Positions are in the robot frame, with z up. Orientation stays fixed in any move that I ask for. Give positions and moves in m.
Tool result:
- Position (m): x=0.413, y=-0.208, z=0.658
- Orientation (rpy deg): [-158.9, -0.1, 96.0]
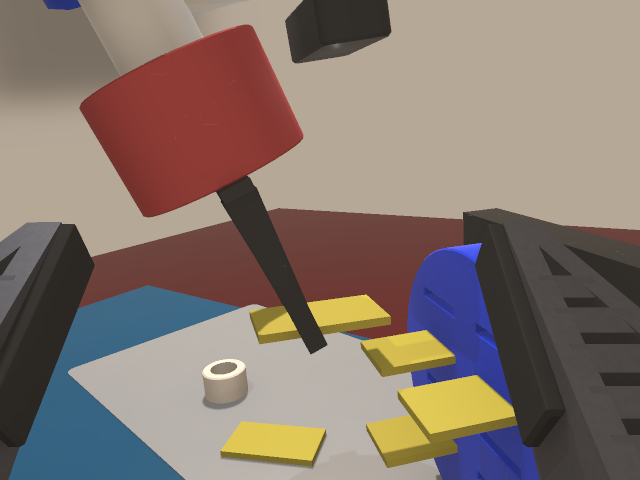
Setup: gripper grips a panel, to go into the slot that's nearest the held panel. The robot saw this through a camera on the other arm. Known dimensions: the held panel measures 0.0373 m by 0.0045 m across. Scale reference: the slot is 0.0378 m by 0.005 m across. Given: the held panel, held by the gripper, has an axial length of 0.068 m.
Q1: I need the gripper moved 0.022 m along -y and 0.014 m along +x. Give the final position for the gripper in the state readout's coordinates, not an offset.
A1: x=0.427, y=-0.230, z=0.658
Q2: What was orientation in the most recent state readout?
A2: [-158.9, -0.1, 96.0]
